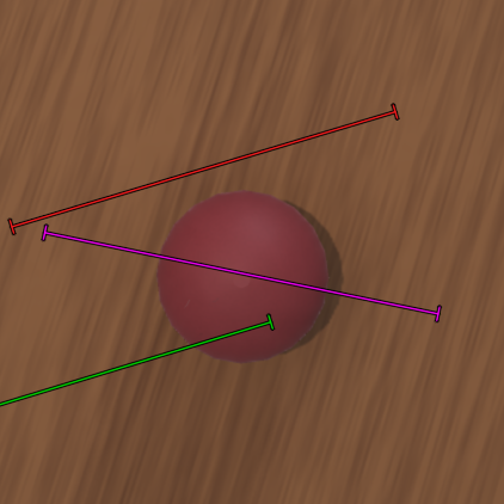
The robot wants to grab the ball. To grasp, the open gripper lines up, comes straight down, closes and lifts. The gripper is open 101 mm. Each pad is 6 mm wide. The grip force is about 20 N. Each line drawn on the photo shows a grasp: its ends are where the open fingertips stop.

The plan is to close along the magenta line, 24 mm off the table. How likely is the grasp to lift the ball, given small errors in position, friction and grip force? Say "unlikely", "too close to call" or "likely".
likely
